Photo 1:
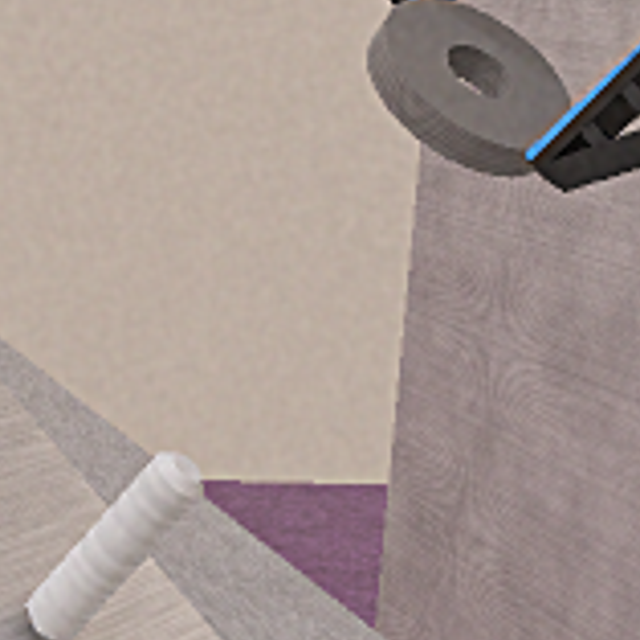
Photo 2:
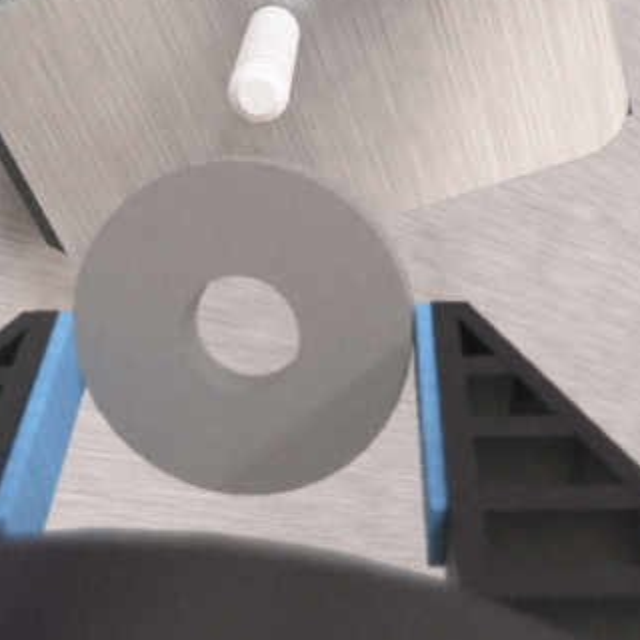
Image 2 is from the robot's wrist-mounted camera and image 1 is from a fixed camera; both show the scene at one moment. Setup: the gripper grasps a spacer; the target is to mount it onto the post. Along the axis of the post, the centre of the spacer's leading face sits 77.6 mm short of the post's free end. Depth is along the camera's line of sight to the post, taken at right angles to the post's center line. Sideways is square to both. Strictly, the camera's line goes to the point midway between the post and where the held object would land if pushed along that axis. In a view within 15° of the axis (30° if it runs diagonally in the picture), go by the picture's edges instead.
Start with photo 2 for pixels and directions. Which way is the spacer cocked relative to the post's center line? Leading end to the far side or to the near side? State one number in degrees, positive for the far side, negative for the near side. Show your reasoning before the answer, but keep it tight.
Leading end at [252, 320]
10 mm back along its center line: [231, 344]
If it were straight, that would be at [243, 375]
The difference has a component of 24.3 px to the near side
At about 8.86 px/mm, that's 24.3 / 8.86 = 2.7 mm
Its tail end leans asin(2.7 / 10) = 16° that way, so its leading end points to the far side
=> 16
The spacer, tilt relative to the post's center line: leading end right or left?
right
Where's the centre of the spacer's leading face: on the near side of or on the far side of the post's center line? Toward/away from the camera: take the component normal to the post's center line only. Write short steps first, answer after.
Photo 2: leading end at [252, 320], post at [257, 97]
Photo 1: leading end at [459, 99], post at [187, 467]
Let g be the gap along the axis, d the offset away from photo 2's camera, and s the offset to the right in photo 2
s ≈ 5.1 mm
In photo 2 it looks 21.7 mm out along the axis: 0.33 g + 0.94 d - 0.04 s = 21.7
In photo 1 it looks 70.7 mm out along the axis: 0.91 g + 0.29 d + 0.31 s = 70.7
Solving: g = 77.2 mm, d = -3.8 mm
=> near side
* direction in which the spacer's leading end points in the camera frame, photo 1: [-0.41, 0.70, 0.59]
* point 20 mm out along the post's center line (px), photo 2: [246, 141]
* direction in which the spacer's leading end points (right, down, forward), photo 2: [0.11, -0.26, 0.96]
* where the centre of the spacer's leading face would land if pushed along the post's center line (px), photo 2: [292, 79]
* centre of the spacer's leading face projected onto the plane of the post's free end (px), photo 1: [159, 438]
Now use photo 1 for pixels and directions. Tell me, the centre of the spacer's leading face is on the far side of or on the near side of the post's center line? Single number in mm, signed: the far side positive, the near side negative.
0.8
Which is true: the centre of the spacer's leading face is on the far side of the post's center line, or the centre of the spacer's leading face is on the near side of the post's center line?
far side
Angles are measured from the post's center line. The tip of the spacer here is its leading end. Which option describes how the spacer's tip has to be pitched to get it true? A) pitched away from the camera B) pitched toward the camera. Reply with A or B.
B
